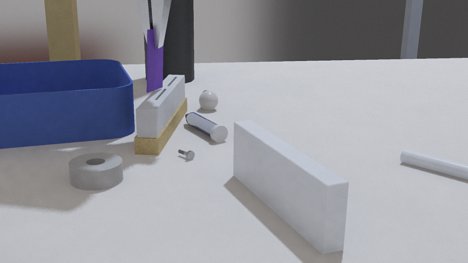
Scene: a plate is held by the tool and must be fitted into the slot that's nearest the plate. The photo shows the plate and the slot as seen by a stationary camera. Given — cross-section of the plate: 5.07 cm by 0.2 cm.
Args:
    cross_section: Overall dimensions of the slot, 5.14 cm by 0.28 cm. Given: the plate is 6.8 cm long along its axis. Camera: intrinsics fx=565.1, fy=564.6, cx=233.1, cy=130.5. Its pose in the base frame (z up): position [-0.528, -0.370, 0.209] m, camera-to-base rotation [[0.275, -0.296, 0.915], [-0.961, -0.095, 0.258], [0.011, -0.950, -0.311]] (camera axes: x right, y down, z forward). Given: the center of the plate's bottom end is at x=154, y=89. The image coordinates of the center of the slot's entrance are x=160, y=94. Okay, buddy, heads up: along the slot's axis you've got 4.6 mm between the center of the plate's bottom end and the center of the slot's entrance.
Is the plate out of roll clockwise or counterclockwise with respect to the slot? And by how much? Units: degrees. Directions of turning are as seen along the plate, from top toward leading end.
clockwise, 5.4°
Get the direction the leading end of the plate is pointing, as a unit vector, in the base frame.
[-0.11, 0.00, -0.99]
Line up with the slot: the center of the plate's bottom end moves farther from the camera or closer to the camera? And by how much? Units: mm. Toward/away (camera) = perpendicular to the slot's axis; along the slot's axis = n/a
Hard to tell from this view: probably between 10.0 mm closer and 9.0 mm farther. I'd look again from closer, or from another side.
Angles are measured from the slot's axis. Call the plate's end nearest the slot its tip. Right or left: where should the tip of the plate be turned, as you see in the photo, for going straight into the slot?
right
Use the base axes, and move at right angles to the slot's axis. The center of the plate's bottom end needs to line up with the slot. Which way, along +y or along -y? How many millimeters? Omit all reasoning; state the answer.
-y, 6.5 mm
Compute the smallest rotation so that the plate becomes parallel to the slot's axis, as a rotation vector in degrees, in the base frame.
[0, -7, 0]
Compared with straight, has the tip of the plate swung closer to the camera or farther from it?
closer
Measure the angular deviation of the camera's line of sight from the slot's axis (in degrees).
75.7°
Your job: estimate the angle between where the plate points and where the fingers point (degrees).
5.7°
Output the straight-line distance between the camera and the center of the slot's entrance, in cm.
64.6 cm
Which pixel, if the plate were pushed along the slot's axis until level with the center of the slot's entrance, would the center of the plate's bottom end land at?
x=155, y=93
